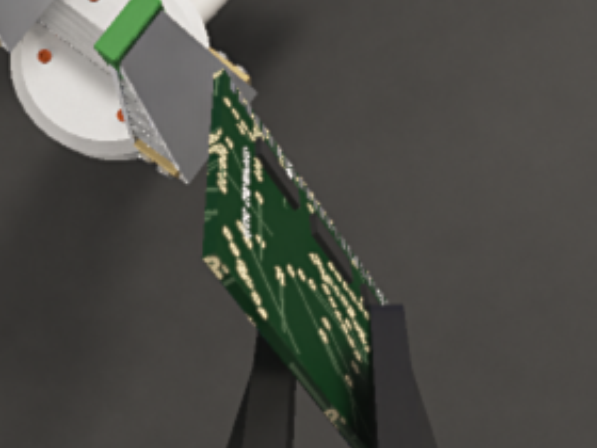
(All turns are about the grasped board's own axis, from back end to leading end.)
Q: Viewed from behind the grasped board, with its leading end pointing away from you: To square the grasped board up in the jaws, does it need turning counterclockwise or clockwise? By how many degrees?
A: Clockwise, 31°
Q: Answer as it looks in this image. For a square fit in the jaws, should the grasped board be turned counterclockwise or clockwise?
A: Clockwise
